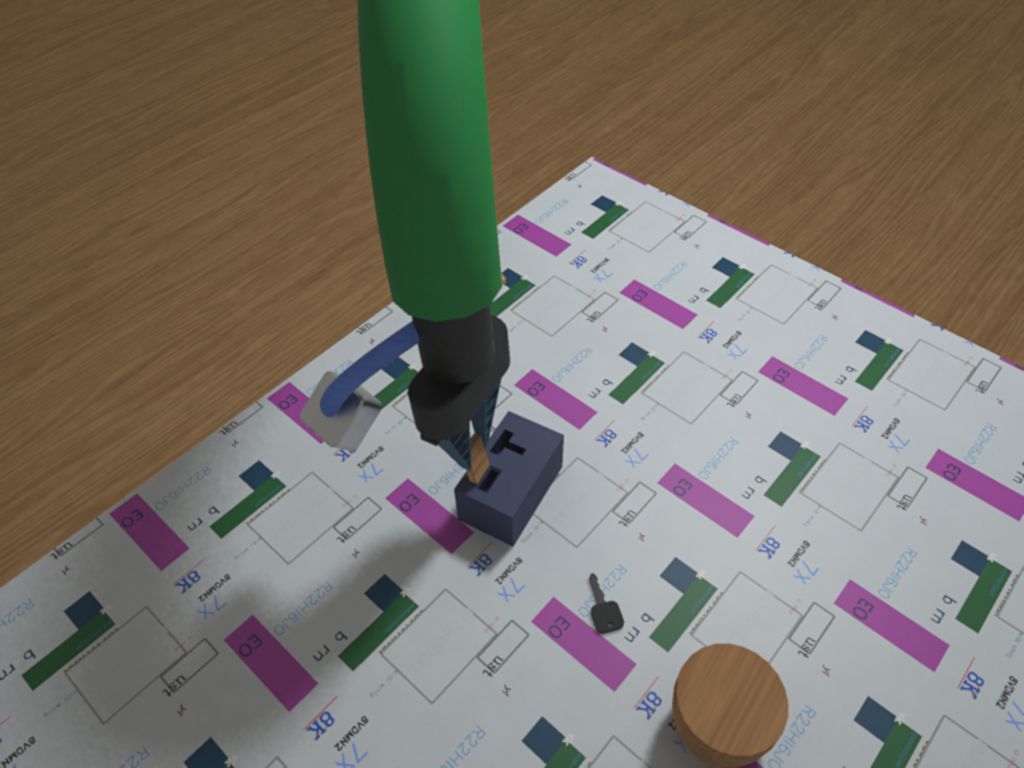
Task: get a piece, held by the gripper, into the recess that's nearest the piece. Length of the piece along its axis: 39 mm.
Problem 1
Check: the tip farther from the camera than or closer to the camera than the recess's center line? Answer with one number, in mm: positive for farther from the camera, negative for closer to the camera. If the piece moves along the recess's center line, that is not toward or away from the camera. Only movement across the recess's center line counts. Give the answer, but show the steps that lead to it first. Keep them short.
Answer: Tip at (480, 472), recess at (488, 479)
Gap along the axis ≈ 2.5 mm
Pushed straight in, it lands at (480, 474)
Its miss has a component of 5.5 px farther from the camera
Scale that way ≈ 1.07 px/mm
Offset = 5.5 / 1.07 = 5.1 mm
Final answer: 5.1

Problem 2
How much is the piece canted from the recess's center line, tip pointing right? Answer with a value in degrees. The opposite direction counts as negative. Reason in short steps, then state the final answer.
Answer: Tip at (480, 472)
30 mm back along its center line: (472, 451)
If it were straight, that would be at (478, 451)
The difference has a component of 5.3 px left
At about 1.31 px/mm, that's 5.3 / 1.31 = 4.0 mm
Its top leans asin(4.0 / 30) = 8° that way, so its tip points right
Final answer: 8
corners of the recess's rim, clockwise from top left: (490, 467), (499, 471), (486, 491), (477, 487)
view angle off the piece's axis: 34°
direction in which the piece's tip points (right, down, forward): [0.15, 0.63, 0.77]
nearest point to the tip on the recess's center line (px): (488, 477)
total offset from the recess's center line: 8.1 mm
